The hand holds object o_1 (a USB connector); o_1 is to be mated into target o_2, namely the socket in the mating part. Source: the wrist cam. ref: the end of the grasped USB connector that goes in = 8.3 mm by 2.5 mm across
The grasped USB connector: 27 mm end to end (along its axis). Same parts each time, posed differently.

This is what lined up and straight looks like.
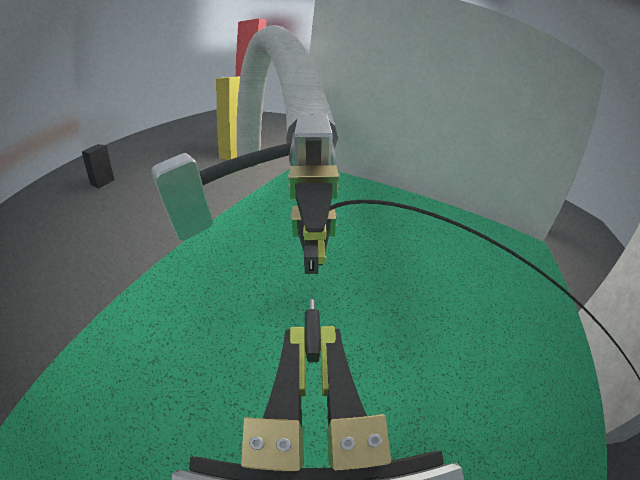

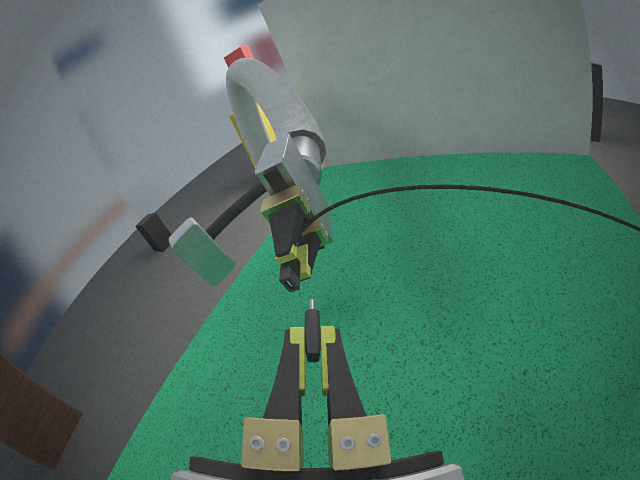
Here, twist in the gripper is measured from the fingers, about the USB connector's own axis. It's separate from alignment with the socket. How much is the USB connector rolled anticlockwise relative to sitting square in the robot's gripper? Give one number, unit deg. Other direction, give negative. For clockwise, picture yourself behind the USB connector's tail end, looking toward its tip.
0

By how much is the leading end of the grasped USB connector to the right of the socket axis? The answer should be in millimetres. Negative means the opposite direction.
12.0

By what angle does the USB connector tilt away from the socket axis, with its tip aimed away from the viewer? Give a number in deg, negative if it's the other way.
0

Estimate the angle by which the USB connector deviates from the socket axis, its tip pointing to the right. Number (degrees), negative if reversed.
0

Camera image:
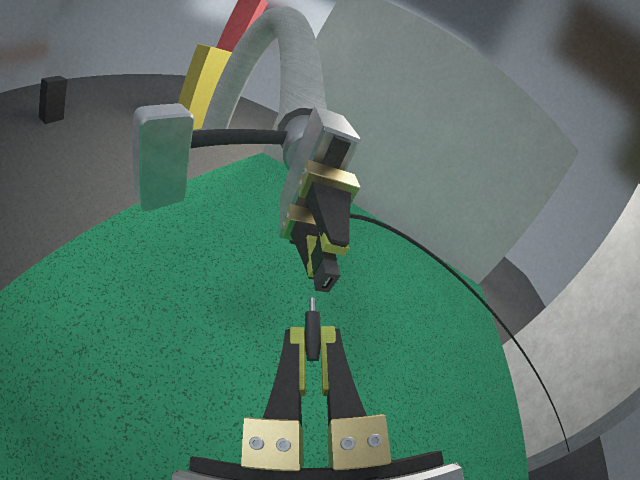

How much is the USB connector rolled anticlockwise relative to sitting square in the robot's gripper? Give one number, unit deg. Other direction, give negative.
0

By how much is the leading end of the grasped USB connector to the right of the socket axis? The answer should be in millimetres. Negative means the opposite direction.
-7.7

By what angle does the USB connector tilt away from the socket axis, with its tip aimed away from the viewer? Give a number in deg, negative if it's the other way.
-13

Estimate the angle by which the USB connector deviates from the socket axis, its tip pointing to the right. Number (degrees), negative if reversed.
6

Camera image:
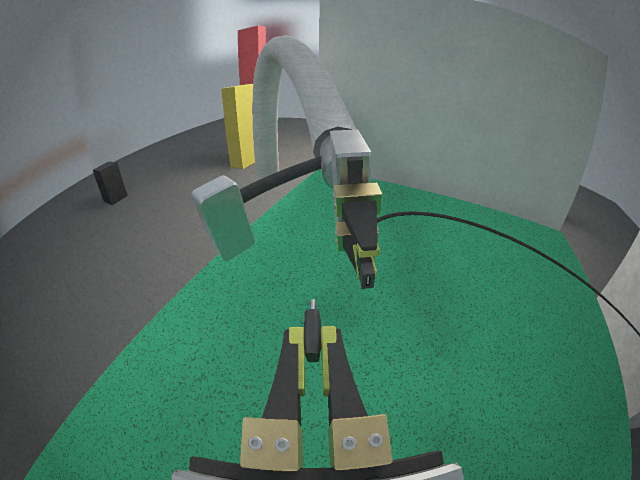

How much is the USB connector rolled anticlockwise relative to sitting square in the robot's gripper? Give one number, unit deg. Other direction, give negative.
6

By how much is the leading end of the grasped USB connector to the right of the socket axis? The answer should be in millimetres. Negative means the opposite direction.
-29.3

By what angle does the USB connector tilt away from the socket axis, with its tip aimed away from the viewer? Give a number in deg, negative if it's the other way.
0

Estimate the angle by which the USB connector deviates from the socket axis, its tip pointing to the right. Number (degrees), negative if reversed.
3

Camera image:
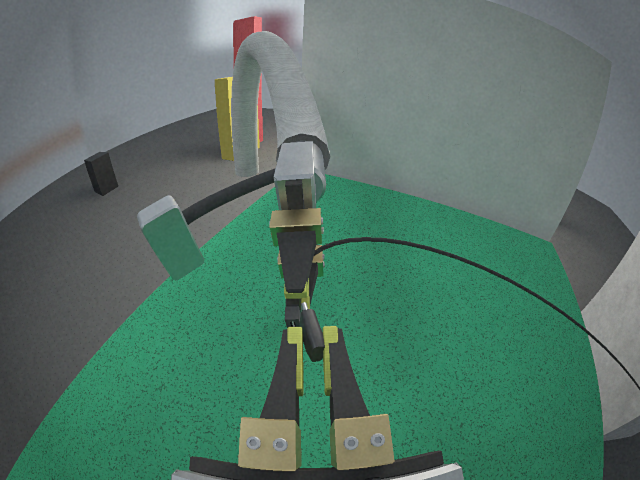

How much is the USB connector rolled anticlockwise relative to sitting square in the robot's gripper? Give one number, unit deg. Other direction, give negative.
-7

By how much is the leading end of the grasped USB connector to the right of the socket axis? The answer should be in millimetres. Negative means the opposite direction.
5.0

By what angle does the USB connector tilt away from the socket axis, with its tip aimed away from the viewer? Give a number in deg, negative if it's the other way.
14

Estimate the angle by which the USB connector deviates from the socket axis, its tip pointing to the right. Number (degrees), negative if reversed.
-12

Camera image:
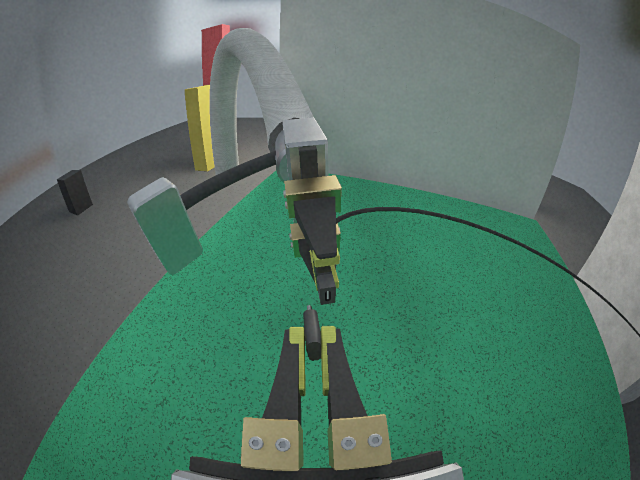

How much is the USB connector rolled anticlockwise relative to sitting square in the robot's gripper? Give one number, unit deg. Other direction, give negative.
2

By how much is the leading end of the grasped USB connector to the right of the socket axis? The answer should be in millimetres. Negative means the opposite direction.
-9.9

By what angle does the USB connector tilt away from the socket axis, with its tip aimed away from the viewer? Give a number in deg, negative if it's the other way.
21

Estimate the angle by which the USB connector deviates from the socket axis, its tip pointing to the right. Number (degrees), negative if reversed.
1

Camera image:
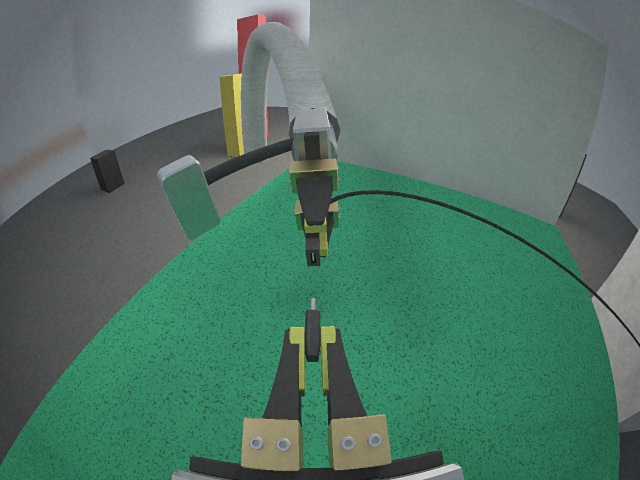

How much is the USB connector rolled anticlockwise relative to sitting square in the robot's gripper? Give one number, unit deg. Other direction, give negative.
0

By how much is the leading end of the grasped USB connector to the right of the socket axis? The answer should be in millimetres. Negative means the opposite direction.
-0.1

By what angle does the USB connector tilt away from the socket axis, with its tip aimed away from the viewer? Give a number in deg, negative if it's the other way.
-4

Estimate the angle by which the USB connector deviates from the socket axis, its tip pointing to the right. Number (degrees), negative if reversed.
1

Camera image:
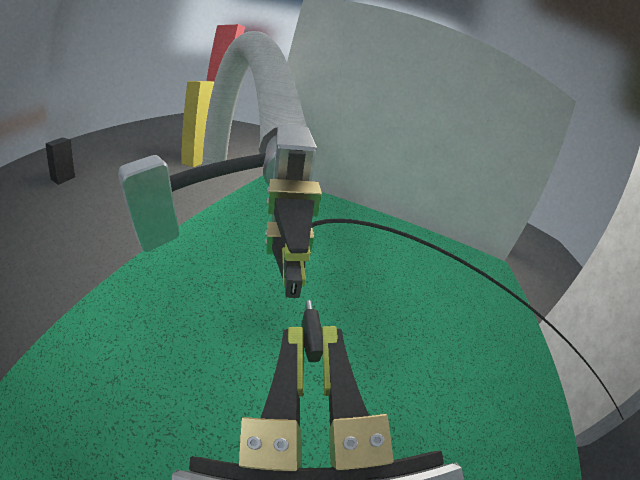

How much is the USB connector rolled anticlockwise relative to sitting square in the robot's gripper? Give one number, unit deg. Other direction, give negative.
-10

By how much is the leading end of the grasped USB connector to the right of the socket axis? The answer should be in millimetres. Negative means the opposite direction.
5.8

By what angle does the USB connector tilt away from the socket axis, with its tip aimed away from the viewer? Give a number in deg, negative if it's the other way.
2

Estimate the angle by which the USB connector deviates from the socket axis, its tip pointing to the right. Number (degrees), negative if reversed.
0
